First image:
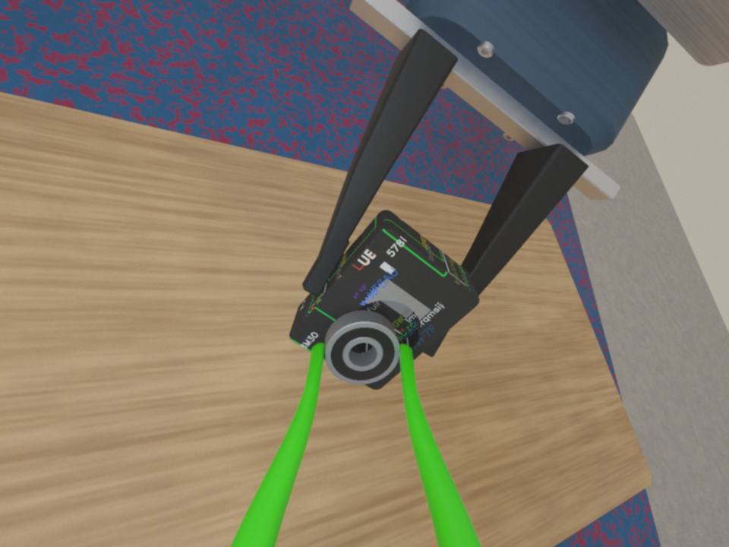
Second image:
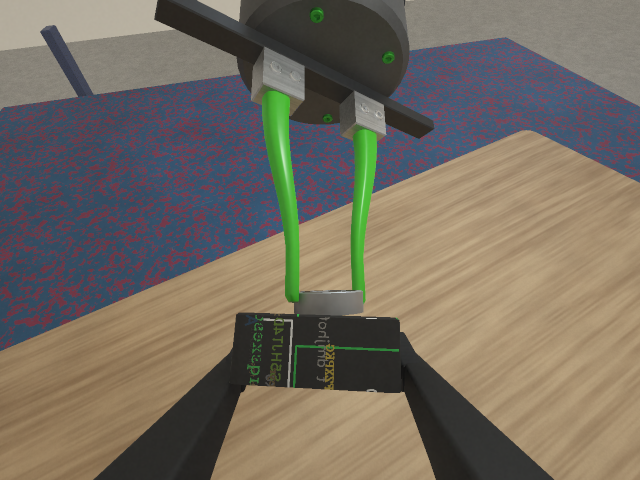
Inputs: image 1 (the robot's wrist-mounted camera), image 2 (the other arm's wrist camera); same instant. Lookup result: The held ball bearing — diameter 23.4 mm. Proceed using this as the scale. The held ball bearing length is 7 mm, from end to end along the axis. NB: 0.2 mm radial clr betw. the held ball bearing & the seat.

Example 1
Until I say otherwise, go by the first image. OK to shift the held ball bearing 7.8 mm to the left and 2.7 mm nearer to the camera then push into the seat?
No. That move goes the wrong way. Swing the held ball bearing's tail end 8° to the left and 5° further from the camera, pivoting on its leading end. Shift the held ball bearing 7.8 mm to the right and 2.7 mm nearer to the camera. Then push it straight in.
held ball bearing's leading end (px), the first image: (360, 341)
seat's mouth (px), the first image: (384, 330)
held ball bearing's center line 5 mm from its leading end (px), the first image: (362, 350)
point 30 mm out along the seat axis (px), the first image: (386, 402)
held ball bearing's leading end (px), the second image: (328, 312)
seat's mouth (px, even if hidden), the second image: (312, 319)
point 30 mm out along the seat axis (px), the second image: (316, 229)
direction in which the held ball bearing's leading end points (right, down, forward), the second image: [0.02, 0.99, -0.12]
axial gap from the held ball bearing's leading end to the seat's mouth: 2.8 mm
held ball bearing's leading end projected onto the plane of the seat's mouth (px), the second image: (328, 320)
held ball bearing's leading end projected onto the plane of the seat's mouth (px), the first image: (361, 336)
